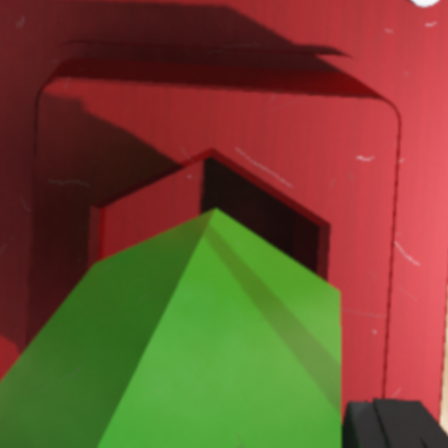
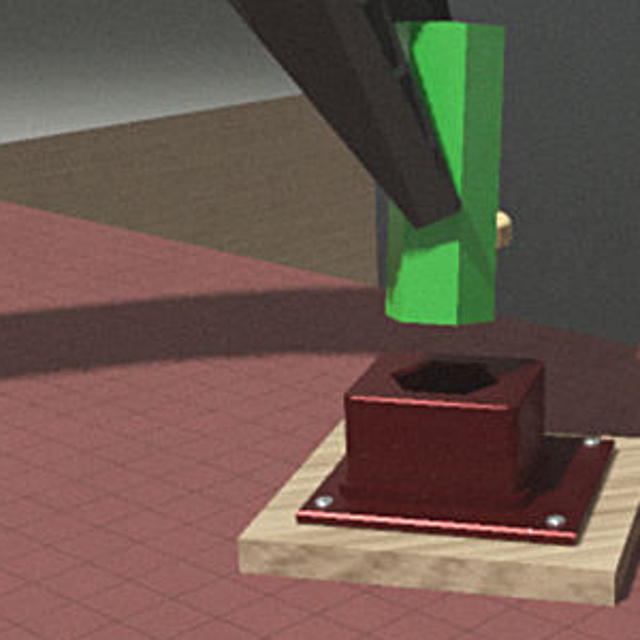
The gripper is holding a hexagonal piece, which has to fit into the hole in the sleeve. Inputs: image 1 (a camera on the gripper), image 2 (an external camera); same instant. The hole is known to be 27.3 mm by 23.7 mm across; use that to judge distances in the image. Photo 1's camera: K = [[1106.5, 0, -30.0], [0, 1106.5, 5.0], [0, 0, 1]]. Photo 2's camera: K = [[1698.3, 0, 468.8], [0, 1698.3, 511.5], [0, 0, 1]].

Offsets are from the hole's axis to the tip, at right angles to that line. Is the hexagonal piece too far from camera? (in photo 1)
Yes
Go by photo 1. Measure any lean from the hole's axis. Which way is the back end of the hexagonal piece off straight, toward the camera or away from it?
Toward the camera, by 2.0°.
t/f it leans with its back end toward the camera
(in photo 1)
true
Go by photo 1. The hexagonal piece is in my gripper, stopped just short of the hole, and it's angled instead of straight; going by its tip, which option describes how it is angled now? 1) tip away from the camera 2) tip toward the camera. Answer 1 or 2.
1
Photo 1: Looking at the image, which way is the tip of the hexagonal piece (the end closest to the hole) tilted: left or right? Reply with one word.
right
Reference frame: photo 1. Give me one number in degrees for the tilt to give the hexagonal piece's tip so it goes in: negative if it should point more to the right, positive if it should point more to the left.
+8.7°
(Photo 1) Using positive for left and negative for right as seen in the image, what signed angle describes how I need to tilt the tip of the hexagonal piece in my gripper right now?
8.7°
